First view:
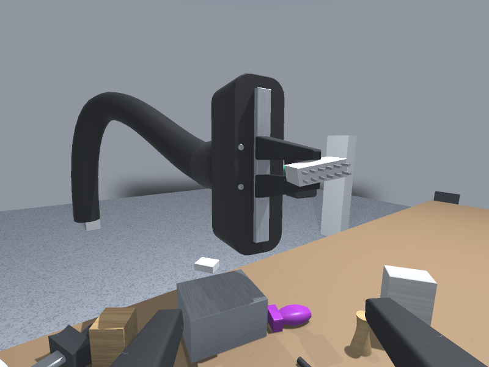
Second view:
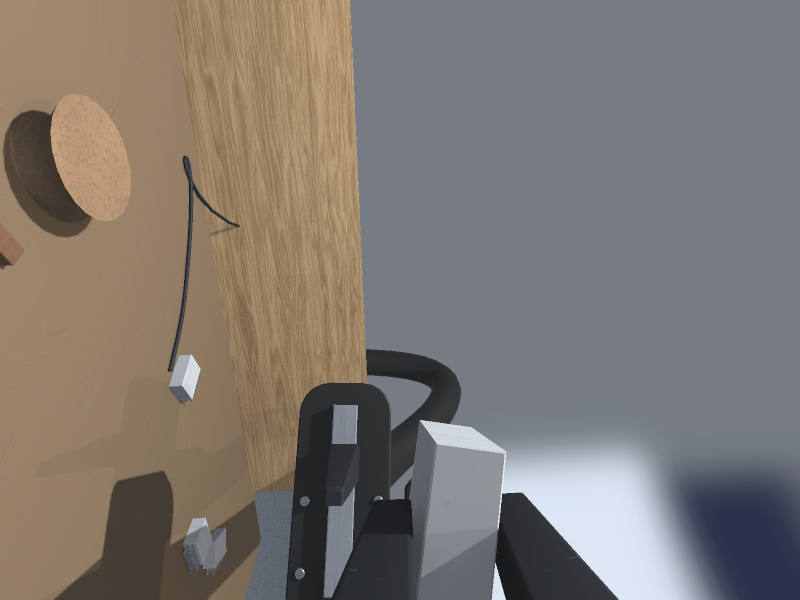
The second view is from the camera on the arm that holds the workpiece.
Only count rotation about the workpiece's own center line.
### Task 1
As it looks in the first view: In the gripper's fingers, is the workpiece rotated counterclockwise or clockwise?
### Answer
counterclockwise
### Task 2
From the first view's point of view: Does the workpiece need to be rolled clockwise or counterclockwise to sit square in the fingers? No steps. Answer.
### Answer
clockwise
